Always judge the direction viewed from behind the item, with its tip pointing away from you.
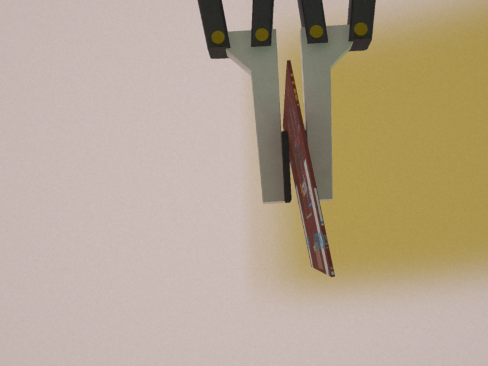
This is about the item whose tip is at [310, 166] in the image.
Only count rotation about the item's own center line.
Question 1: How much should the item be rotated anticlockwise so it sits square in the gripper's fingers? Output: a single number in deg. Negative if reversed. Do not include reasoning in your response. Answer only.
8

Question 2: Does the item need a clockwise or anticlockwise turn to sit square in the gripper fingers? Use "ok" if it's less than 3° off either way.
anticlockwise
